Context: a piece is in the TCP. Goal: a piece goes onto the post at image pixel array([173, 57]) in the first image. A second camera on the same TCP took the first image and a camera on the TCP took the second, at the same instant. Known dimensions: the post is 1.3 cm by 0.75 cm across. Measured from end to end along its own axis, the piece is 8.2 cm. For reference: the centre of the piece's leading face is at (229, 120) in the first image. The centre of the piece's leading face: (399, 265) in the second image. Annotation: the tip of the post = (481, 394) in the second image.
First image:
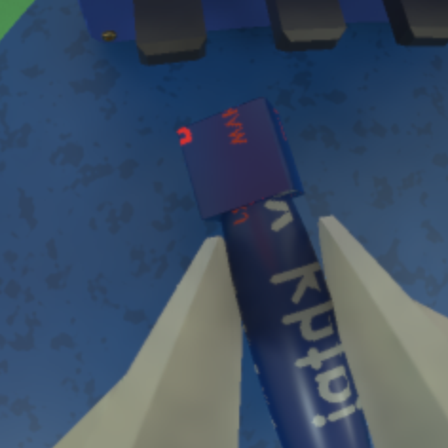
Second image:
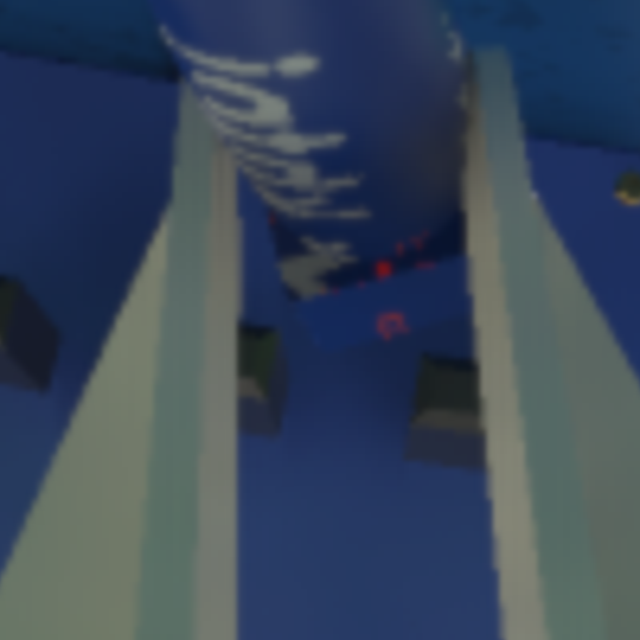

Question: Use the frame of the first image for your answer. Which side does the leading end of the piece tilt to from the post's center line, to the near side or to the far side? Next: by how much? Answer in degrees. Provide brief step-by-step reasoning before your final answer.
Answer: If it were straight, the piece would be seen about 70° from end-on
It's seen about 72° from end-on
Its rear end leans 72 - 70 = 2° to the far side, so its leading end points to the near side
Answer: near side, 2 degrees
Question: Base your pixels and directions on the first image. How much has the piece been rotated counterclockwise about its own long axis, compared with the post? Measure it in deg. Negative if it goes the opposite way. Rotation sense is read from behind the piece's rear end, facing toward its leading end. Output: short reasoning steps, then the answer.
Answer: Across its leading end, its midline runs from (188, 136) to (272, 104)
Matched to the post, that would run from (184, 131) to (272, 110)
So it's rolled about 24° counterclockwise
Answer: 24
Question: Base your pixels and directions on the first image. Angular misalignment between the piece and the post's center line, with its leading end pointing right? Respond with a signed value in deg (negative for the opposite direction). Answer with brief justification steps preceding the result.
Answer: Leading end at (229, 120)
50 mm back along its center line: (302, 364)
If it were straight, that would be at (271, 373)
The difference has a component of 32.9 px right
At about 5.25 px/mm, that's 32.9 / 5.25 = 6.3 mm
Its rear end leans asin(6.3 / 50) = 7° that way, so its leading end points left
Answer: -7
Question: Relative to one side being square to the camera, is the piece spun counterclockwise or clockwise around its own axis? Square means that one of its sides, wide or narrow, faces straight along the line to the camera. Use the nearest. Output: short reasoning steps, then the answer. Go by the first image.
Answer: Across its leading end, its midline runs from (188, 136) to (272, 104)
Square to the camera, that would run from (185, 133) to (273, 107)
So it's rolled about 13° counterclockwise
Answer: counterclockwise
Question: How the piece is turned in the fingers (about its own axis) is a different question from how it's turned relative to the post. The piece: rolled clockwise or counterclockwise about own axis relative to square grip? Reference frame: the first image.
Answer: counterclockwise
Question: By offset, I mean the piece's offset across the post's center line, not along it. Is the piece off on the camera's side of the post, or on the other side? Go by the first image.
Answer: the other side
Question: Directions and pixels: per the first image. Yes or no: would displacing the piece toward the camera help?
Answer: Yes
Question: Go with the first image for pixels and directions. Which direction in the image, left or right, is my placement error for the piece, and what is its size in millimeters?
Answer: Right, 9.0 mm
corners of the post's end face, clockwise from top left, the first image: (146, 55), (198, 49), (198, 60), (148, 66)
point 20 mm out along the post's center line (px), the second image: (497, 352)
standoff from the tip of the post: 10.6 mm
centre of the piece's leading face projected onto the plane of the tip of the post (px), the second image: (397, 292)
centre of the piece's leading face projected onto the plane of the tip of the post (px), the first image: (221, 73)
